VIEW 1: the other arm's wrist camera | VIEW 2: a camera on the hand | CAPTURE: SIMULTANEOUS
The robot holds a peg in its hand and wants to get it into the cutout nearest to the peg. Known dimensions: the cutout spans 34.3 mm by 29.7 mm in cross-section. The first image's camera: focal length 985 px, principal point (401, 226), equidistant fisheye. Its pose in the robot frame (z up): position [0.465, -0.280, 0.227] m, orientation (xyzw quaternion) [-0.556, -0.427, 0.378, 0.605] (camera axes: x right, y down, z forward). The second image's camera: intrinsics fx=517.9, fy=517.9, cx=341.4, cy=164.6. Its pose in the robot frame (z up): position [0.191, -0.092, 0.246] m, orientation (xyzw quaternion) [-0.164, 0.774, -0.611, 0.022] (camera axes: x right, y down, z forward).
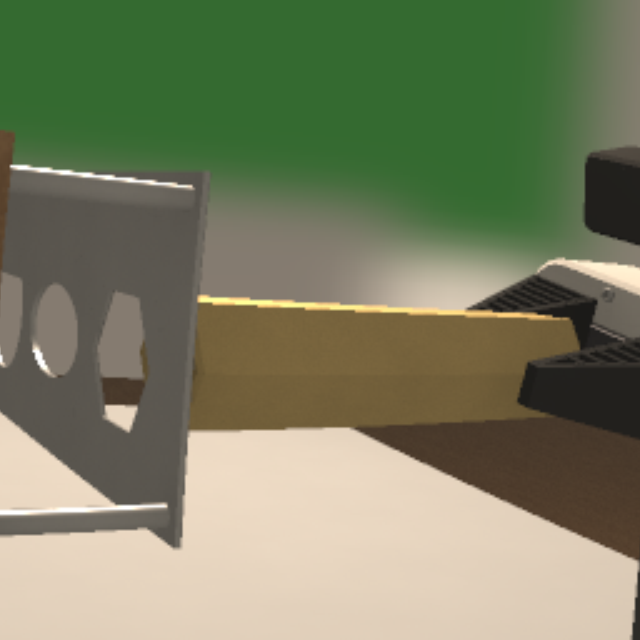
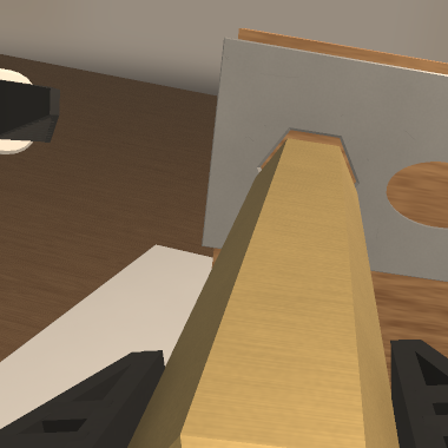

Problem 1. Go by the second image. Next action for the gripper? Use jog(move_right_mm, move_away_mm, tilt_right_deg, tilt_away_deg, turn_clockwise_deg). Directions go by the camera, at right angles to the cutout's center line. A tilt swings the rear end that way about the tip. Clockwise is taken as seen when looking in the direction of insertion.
jog(0.1, -0.1, 0, 0, 0)
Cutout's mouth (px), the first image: (125, 359)
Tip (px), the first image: (166, 361)
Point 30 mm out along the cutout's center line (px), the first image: (241, 362)
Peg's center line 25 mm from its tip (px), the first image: (259, 363)
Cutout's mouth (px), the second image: (308, 175)
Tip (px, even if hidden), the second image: (306, 183)
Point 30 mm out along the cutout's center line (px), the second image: (304, 203)
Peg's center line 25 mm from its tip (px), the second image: (303, 210)
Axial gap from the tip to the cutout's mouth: 10.2 mm
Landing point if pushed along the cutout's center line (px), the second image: (308, 175)
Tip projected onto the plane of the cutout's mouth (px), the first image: (126, 360)
